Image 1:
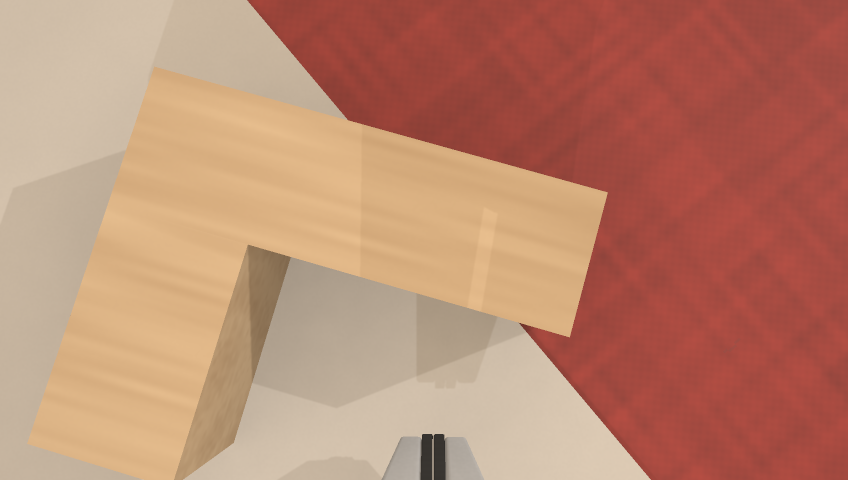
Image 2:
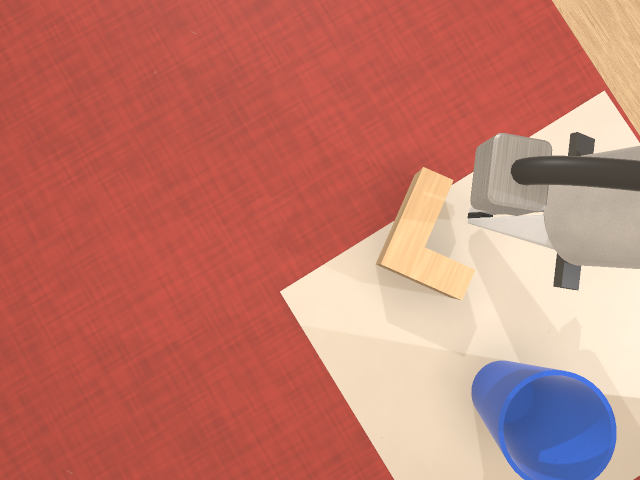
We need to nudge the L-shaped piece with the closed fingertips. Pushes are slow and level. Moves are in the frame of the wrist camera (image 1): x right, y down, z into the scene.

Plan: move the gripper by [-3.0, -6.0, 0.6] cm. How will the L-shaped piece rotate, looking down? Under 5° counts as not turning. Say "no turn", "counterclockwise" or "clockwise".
counterclockwise
